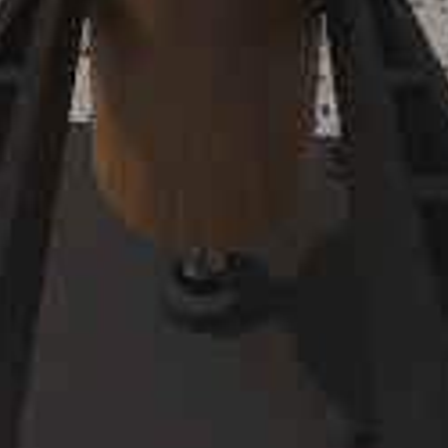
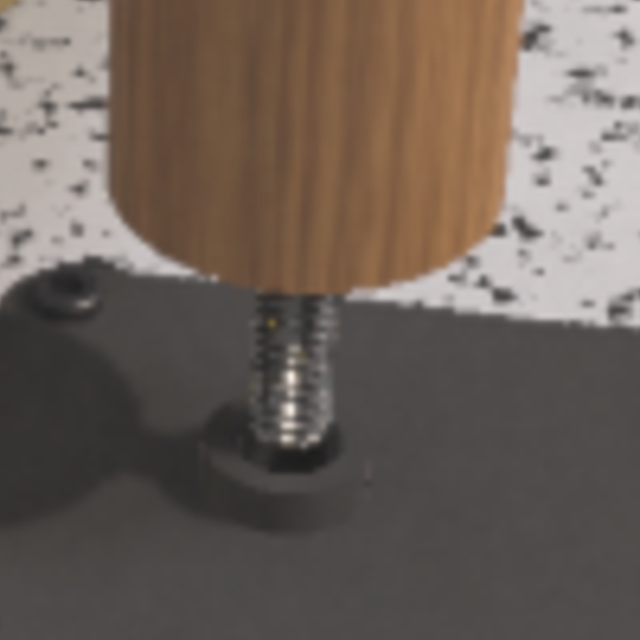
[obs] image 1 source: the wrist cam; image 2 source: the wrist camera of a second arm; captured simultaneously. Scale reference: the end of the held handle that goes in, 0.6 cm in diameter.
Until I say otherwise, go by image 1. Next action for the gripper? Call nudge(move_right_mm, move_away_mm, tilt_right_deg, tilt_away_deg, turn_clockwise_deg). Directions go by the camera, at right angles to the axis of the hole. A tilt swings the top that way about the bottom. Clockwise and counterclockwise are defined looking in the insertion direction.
nudge(0.0, 0.0, 0, 0, 0)
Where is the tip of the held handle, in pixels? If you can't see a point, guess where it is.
(202, 261)
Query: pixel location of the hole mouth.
(202, 268)
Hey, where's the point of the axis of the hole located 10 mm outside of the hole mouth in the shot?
(203, 217)
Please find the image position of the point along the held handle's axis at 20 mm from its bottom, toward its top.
(203, 155)
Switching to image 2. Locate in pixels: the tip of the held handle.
(288, 424)
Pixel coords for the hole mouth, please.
(287, 439)
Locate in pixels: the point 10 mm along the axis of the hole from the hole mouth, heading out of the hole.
(294, 330)
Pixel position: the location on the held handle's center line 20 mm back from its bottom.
(303, 197)
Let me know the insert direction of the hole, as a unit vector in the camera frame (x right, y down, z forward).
[0.01, 0.78, 0.62]
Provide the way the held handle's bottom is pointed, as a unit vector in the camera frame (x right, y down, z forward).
[0.01, 0.78, 0.62]
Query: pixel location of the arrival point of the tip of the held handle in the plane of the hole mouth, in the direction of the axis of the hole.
(287, 439)
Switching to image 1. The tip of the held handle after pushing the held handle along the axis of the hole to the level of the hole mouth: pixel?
(202, 268)
